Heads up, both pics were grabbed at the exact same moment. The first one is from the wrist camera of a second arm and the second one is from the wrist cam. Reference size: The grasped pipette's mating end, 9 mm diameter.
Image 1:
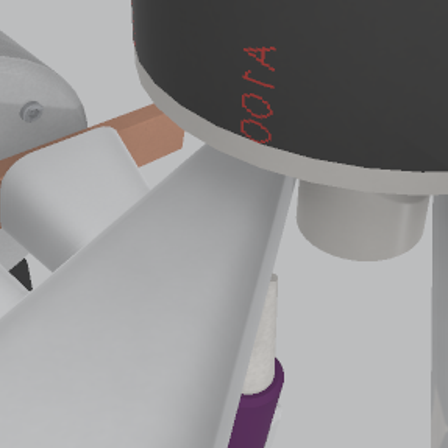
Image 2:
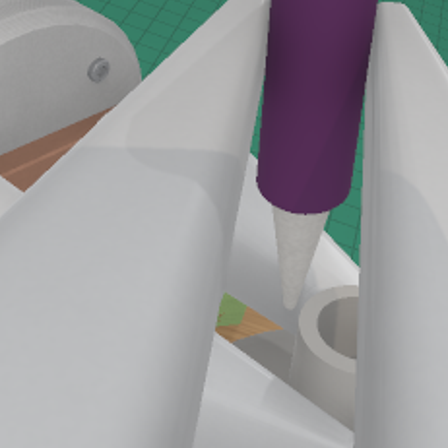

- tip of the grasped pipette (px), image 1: (272, 277)
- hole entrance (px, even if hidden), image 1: (360, 218)
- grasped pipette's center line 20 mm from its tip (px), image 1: (250, 361)
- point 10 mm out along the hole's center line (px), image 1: (354, 267)
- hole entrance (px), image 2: (362, 327)
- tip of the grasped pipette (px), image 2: (289, 304)
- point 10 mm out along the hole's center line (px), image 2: (372, 275)
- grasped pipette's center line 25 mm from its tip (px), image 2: (304, 172)
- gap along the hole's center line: 8.3 mm
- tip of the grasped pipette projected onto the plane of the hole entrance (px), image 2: (282, 349)
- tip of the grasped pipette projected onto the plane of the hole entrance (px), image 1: (274, 235)

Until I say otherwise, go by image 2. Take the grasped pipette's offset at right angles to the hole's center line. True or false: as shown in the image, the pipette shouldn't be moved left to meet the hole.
True

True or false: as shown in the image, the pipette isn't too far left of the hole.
False

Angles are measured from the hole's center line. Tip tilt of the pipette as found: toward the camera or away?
As found, the tip is tilted 8.6° away from the camera.

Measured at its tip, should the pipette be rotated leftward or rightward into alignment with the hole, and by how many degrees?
Leftward, 1.6°

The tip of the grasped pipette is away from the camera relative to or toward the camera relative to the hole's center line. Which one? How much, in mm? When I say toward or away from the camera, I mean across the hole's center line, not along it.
7.8 mm toward

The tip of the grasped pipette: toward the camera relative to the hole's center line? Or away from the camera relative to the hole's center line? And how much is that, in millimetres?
7.8 mm toward
